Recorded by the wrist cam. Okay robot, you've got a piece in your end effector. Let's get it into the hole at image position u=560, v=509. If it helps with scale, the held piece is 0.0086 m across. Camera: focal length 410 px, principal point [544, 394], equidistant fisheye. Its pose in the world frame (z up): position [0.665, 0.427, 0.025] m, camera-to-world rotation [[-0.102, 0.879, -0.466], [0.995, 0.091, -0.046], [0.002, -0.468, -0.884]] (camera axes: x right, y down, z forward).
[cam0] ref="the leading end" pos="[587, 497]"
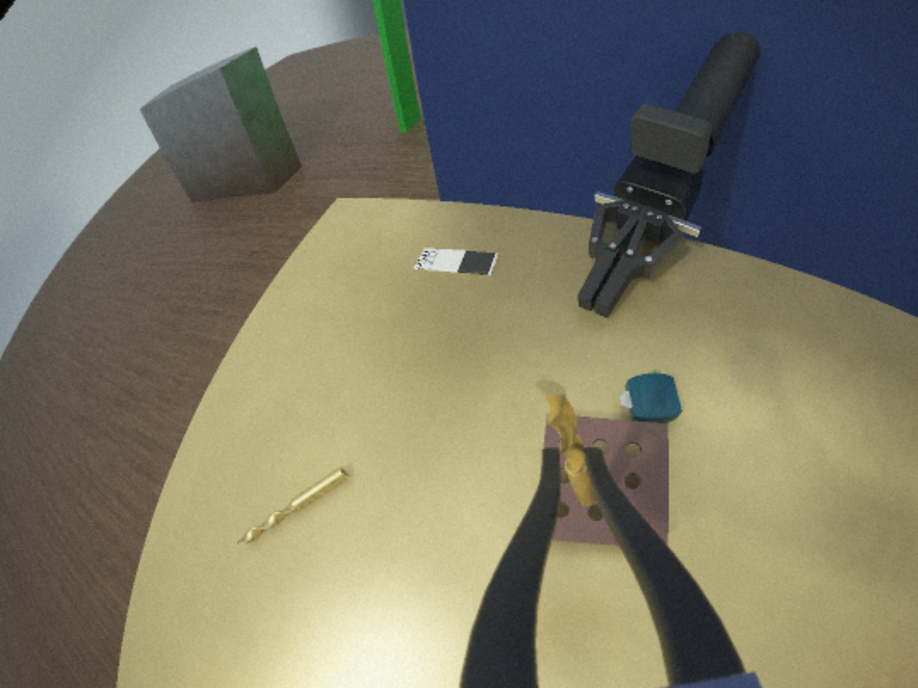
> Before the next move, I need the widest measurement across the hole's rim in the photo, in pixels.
17

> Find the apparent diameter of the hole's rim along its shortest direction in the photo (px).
17

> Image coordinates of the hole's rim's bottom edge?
[561, 517]

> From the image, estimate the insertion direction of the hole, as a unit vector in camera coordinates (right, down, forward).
[0.00, 0.47, 0.88]

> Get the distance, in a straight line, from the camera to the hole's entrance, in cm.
21.6 cm

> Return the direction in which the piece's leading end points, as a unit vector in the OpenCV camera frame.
[0.19, 0.52, 0.84]

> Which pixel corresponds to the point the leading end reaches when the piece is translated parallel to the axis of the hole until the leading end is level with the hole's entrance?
[581, 510]

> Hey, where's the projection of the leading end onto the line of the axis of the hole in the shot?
[563, 496]

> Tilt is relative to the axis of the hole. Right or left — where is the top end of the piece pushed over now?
It is pushed over to the left.

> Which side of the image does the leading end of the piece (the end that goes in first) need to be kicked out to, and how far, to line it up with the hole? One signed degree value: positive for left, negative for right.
11°

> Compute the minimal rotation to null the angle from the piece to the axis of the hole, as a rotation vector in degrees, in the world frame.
[-11, 3, 0]

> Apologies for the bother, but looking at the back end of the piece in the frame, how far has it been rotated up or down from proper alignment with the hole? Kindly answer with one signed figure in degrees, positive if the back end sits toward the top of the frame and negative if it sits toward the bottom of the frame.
+4°

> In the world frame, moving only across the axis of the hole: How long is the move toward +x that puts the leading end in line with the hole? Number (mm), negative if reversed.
0.5

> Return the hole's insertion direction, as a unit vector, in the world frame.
[0.00, 0.00, -1.00]

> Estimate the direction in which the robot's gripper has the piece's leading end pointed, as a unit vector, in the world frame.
[0.05, 0.20, -0.98]
